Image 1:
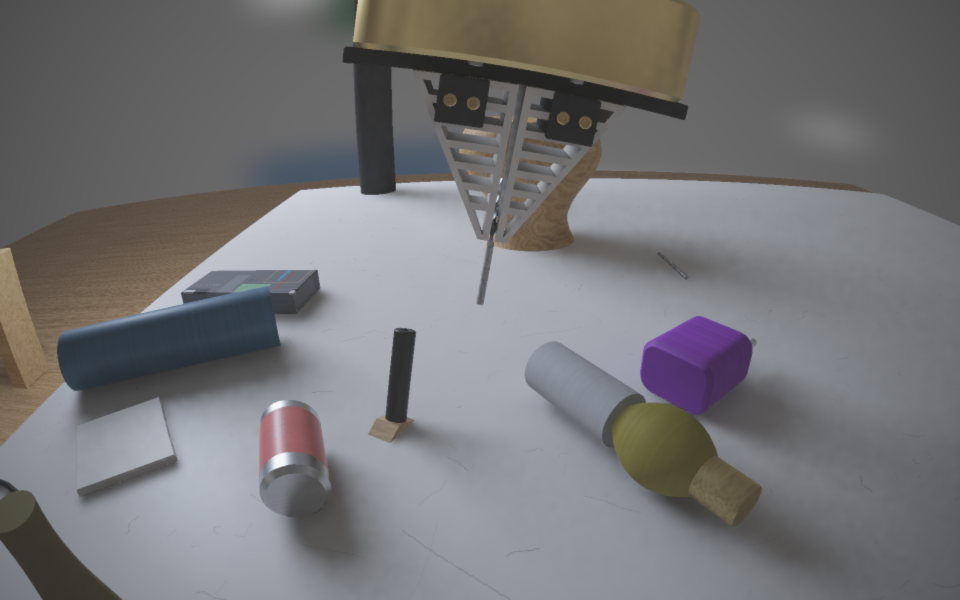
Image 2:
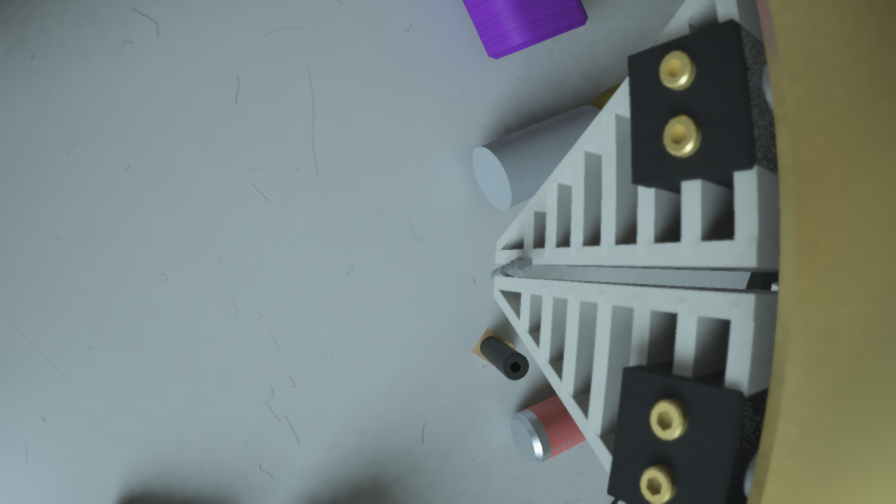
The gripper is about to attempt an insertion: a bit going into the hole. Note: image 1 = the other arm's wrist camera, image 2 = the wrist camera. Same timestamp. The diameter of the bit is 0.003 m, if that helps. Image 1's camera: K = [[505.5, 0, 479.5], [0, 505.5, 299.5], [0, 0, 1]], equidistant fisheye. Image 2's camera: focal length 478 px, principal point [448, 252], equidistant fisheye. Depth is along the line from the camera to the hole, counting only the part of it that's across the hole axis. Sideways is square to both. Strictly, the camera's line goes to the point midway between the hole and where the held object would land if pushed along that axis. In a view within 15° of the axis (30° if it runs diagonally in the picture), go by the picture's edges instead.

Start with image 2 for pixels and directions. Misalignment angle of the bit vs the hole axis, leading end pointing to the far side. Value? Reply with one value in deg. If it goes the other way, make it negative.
8
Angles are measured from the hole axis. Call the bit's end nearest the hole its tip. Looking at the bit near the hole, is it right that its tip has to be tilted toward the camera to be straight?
Yes
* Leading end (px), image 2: [496, 275]
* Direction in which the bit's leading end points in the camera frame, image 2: [0.01, 0.08, 1.00]
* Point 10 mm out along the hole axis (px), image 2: [525, 374]
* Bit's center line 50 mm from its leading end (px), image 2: [522, 264]
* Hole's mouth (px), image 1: [405, 329]
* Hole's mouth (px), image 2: [515, 367]
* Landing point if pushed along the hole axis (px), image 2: [487, 274]
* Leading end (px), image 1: [479, 305]
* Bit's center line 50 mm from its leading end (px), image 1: [501, 183]
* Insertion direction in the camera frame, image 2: [-0.12, 0.03, 0.99]
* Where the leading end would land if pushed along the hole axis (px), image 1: [475, 333]
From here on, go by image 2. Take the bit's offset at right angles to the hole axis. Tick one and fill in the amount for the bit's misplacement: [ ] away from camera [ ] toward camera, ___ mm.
Toward camera, 21 mm
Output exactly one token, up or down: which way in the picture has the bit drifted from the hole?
up
